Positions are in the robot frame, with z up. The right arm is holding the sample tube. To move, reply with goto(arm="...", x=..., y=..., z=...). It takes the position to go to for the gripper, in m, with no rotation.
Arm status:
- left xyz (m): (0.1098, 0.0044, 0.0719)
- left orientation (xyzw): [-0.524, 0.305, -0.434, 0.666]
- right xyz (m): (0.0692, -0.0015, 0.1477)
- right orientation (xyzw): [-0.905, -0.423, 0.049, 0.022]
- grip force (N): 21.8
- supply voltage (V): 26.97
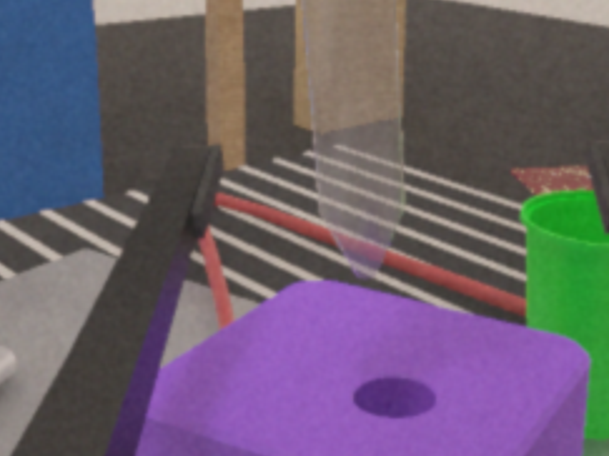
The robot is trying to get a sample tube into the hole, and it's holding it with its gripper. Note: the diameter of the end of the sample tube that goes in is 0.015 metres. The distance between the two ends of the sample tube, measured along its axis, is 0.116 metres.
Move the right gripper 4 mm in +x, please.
goto(arm="right", x=0.0732, y=-0.0015, z=0.1477)

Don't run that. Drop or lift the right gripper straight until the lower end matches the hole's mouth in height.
goto(arm="right", x=0.0692, y=-0.0015, z=0.1229)

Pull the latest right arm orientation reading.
[-0.905, -0.423, 0.049, 0.022]
